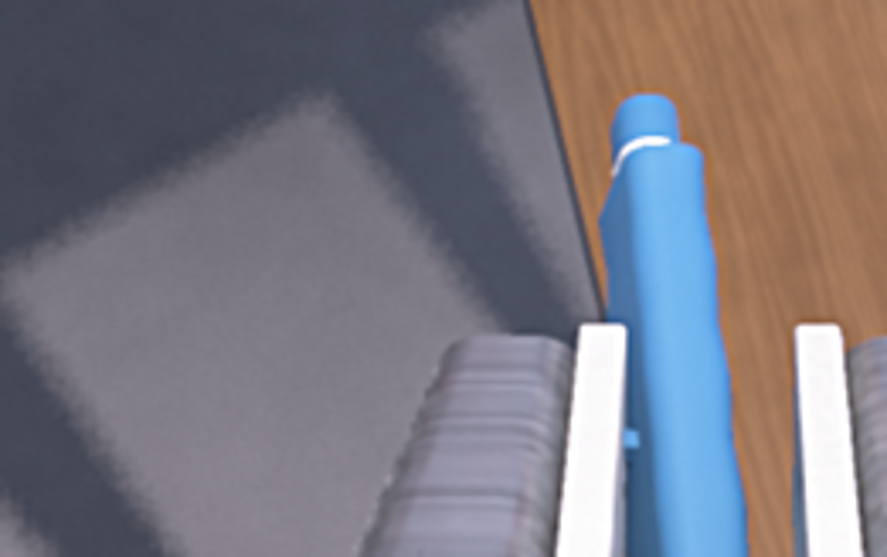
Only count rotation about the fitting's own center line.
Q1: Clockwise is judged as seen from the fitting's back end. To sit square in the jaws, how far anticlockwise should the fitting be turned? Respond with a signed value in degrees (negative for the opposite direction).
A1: 15.2
